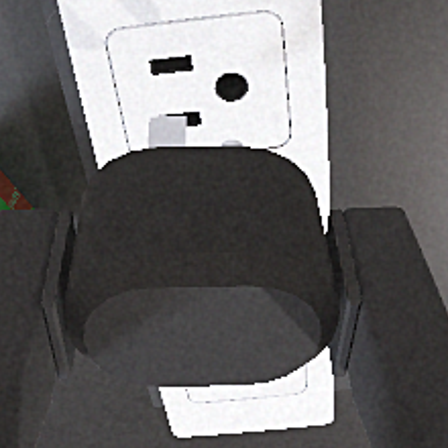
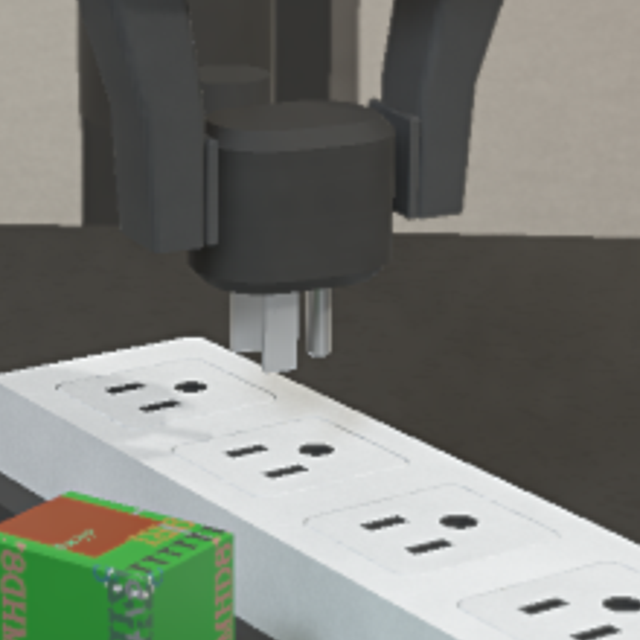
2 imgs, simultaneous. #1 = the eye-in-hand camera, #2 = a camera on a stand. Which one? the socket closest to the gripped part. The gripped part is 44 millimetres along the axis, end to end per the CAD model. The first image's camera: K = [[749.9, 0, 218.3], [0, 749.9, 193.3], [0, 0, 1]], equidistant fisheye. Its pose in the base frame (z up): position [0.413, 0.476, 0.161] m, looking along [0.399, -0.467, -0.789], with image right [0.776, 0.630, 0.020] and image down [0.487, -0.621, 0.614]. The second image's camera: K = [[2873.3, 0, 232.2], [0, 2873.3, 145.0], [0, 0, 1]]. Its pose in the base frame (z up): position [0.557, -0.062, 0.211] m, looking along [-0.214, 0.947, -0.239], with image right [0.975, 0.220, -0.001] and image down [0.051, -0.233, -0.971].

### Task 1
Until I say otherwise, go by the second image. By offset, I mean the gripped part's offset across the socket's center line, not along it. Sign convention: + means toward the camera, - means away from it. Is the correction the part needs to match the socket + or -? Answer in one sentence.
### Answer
The correction is -.
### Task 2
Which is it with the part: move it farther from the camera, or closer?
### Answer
Move it farther from the camera, 1.2 mm.
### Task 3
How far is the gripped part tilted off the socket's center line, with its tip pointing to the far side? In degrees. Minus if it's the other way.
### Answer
0
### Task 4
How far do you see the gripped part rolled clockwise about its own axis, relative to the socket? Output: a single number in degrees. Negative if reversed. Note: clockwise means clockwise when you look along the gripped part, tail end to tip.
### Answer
7
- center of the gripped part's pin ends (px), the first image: [198, 149]
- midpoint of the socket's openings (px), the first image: [201, 90]
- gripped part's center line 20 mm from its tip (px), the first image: [199, 221]
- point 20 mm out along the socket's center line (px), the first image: [202, 147]
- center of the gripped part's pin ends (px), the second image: [288, 357]
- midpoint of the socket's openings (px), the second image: [289, 455]
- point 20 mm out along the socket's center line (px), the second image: [289, 350]
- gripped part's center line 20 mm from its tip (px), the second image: [290, 249]
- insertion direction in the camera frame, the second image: [0.00, 0.97, 0.24]
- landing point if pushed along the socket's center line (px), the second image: [288, 458]
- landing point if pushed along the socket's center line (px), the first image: [198, 94]
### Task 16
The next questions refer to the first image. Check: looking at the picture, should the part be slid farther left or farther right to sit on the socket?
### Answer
Farther right
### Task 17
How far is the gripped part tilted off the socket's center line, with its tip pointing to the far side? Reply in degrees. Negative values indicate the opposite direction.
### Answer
0
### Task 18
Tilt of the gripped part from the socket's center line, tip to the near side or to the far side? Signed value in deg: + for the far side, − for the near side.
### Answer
0
